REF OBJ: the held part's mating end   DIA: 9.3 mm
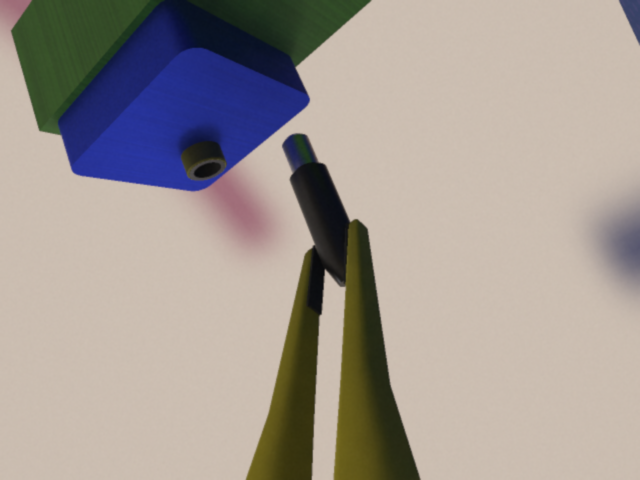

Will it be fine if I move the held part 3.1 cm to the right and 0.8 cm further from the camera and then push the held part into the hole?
Not yet. That move goes the wrong way. Tilt the held part's back end 4° further from the camera, pivoting on its leading end. Shift the held part 3.1 cm to the left and 0.8 cm further from the camera. Then guide it straight in.
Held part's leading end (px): (293, 139)
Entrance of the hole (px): (207, 170)
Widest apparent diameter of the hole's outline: 29 px
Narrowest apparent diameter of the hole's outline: 13 px
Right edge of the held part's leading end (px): (303, 135)
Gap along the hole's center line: 0.5 cm
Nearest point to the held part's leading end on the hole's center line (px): (212, 183)
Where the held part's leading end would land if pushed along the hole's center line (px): (287, 125)
